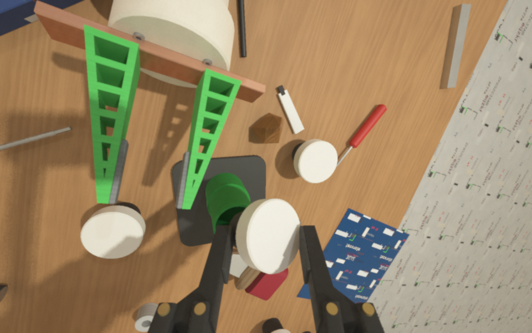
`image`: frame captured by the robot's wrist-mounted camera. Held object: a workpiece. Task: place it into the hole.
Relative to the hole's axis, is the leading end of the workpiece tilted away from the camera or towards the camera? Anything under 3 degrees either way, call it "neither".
Away
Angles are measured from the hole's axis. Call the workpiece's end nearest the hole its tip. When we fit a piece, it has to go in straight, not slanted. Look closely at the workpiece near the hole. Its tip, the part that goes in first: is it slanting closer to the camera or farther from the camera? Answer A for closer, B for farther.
B
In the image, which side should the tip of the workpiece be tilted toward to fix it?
Right
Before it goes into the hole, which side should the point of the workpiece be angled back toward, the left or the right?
It should be angled back toward the right.
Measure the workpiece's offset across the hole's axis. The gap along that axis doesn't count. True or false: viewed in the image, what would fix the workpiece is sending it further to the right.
False
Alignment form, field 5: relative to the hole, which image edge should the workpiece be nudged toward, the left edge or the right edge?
Left edge
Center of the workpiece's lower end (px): [244, 230]
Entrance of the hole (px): [236, 225]
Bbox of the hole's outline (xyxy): [215, 206, 256, 243]
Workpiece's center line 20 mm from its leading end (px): [262, 232]
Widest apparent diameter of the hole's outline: 42 px
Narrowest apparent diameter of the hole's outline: 35 px
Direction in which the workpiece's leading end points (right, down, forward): [-0.63, 0.14, 0.77]
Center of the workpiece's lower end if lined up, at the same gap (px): [238, 232]
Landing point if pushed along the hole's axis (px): [241, 223]
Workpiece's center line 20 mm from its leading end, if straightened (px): [251, 248]
